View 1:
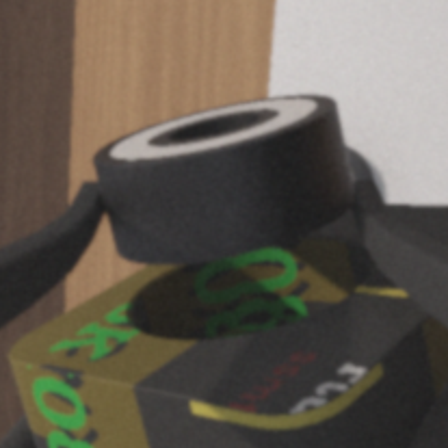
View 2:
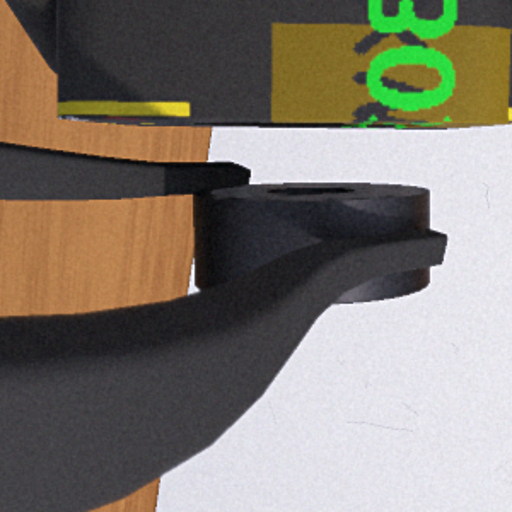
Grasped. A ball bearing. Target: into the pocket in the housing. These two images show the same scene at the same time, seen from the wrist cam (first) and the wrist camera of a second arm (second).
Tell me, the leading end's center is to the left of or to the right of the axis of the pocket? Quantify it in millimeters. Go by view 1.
0.3 mm right
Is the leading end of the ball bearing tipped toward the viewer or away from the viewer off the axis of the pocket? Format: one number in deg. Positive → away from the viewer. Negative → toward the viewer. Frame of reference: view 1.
-2
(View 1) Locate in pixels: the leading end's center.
(235, 219)
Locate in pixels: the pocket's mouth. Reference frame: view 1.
(248, 282)
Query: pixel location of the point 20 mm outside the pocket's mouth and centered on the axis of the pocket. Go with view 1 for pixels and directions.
(218, 158)
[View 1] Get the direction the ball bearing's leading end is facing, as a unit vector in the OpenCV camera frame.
[0.23, 0.95, 0.20]
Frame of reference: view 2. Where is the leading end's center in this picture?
(310, 190)
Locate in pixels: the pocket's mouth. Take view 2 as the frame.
(313, 125)
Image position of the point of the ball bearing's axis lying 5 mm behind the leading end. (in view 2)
(311, 222)
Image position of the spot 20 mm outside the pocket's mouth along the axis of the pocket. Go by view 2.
(311, 253)
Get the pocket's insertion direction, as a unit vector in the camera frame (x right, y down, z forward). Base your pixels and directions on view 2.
[0.01, -1.00, -0.07]
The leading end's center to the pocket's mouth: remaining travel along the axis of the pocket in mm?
10.2 mm
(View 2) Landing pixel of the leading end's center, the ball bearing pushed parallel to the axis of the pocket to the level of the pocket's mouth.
(311, 125)
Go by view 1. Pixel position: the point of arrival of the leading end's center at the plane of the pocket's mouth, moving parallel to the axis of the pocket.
(250, 282)
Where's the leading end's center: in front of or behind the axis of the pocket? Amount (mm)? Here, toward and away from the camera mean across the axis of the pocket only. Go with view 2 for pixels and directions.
0.2 mm behind
